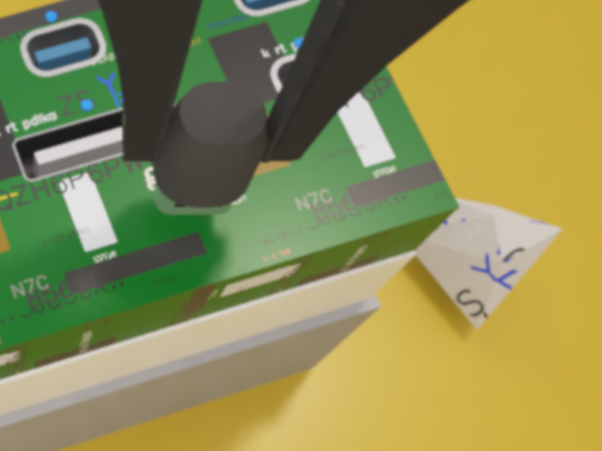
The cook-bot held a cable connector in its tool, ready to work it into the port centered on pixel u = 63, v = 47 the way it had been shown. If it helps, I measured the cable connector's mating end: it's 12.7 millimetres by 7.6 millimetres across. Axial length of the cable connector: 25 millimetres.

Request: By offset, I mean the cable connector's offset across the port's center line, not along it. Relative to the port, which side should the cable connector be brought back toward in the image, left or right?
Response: Left
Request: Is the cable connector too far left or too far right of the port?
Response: right
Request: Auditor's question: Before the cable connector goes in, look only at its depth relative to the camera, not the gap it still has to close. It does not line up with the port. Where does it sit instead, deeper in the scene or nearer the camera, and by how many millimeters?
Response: Nearer the camera, 27 mm
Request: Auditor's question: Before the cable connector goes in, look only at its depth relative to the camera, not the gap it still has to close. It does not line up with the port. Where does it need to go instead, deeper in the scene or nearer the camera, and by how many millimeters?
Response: Deeper in the scene, 27 mm
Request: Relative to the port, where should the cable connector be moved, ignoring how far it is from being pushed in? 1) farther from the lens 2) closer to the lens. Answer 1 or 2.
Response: 1
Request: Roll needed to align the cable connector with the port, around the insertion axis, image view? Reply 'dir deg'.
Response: ccw 18
